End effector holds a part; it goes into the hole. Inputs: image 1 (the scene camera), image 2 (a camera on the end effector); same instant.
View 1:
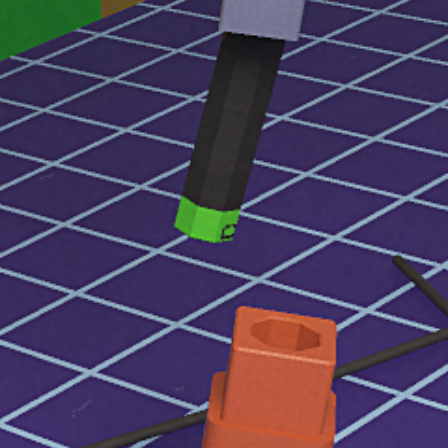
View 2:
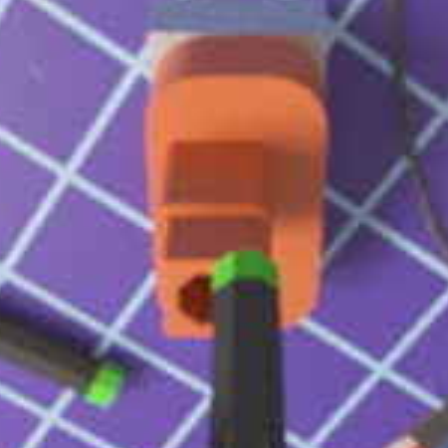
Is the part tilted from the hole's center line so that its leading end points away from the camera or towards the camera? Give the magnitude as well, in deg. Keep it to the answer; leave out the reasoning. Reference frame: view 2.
Towards, 5.2°

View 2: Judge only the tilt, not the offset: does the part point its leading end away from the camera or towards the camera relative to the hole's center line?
Towards

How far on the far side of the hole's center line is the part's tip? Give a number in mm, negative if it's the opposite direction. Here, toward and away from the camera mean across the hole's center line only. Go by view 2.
-15.7

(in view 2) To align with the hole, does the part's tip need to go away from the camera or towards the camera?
Away

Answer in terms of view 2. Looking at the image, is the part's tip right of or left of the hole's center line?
Right

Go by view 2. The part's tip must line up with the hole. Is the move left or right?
Left
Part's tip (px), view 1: (203, 229)
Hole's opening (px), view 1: (285, 333)
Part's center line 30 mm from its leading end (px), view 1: (248, 58)
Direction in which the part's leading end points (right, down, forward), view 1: [-0.16, 0.89, 0.43]
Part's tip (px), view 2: (246, 274)
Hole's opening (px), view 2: (211, 300)
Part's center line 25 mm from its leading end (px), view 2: (247, 405)
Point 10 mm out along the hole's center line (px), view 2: (209, 339)
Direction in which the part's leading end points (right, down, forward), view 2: [0.00, -0.69, 0.72]
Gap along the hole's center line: 13.2 mm
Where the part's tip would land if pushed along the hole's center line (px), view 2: (247, 223)
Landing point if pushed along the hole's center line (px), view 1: (191, 302)

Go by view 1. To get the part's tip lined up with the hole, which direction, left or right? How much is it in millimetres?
Right, 15.6 mm

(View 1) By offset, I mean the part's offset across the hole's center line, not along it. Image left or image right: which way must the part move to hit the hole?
Image right
